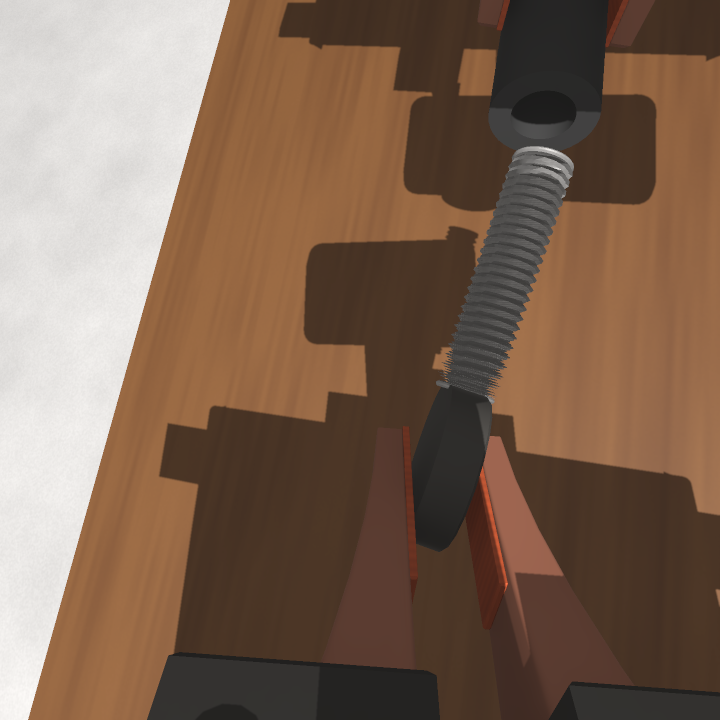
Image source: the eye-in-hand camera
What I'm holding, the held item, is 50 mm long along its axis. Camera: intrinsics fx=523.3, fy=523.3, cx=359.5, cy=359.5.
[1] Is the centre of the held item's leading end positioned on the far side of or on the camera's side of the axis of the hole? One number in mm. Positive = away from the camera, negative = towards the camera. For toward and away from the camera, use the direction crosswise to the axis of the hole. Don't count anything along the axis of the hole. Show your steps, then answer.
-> Tip at (543, 160), hole at (542, 116)
Gap along the axis ≈ 11.8 mm
Pushed straight in, it lands at (551, 89)
Its miss has a component of 26.4 px towards the camera
Scale that way ≈ 5.77 px/mm
Offset = 26.4 / 5.77 = 4.6 mm
Final answer: -4.6

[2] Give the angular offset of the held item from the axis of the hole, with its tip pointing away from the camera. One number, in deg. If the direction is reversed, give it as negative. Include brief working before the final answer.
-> If it were straight, the held item would be seen about 49° from end-on
It's seen about 65° from end-on
Its tail end leans 65 - 49 = 16° away from the camera, so its tip points towards the camera
Final answer: -16

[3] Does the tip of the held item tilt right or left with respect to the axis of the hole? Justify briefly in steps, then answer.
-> Tip at (543, 160)
30 mm back along its center line: (467, 383)
If it were straight, that would be at (520, 383)
The difference has a component of 54.6 px left
At about 8.7 px/mm, that's 54.6 / 8.7 = 6.3 mm
Its tail end leans asin(6.3 / 30) = 12° that way, so its tip points right
Final answer: right
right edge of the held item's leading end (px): (574, 166)
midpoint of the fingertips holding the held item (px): (434, 450)
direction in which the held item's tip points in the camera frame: [0.32, -0.95, 0.01]
